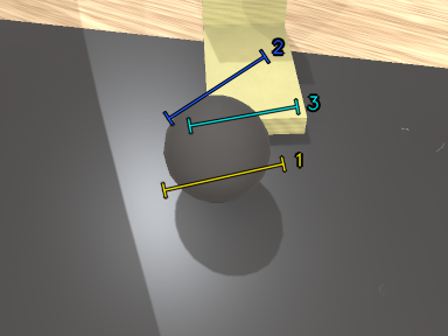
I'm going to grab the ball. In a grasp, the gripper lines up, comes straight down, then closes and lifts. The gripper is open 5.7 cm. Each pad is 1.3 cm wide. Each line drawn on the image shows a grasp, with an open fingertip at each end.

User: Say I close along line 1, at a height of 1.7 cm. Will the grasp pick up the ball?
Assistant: Yes
